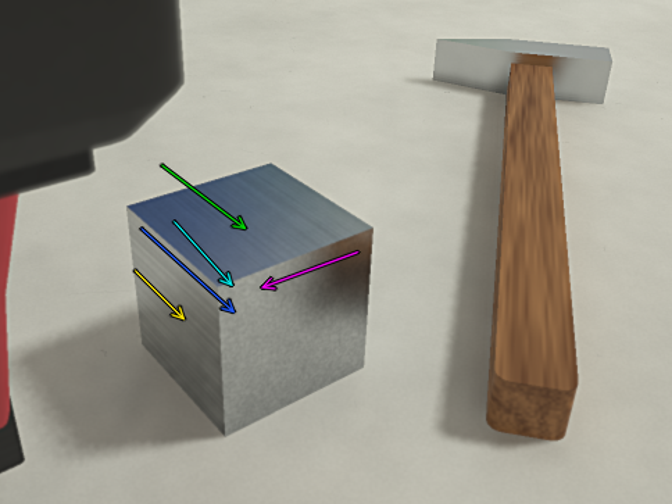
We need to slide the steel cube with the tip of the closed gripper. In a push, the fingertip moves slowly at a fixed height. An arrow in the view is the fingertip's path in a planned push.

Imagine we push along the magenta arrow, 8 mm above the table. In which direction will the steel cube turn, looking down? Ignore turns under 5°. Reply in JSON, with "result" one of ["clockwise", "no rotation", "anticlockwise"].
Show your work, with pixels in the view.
The push goes from (358, 252) to (262, 287).
In the view, it goes mostly left.
The center of mass is at (249, 289). Projected to the push's height, it's at (250, 333).
The push's line passes above the center of mass.
Pushing left, above the center of mass, turns it counterclockwise.
Answer: {"result": "anticlockwise"}
